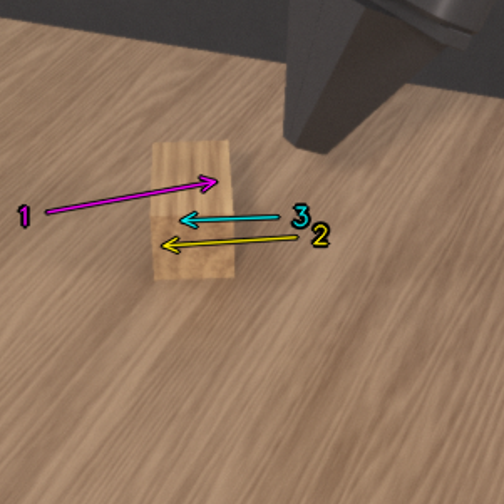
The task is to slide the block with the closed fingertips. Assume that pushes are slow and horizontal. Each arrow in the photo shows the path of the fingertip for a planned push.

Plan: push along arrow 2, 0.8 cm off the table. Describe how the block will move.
It slides, and turns clockwise by about 50° (seen from above).

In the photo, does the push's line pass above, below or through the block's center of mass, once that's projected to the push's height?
Below it

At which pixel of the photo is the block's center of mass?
[192, 207]

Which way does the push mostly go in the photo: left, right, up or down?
left

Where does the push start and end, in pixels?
From [296, 237] to [164, 245]
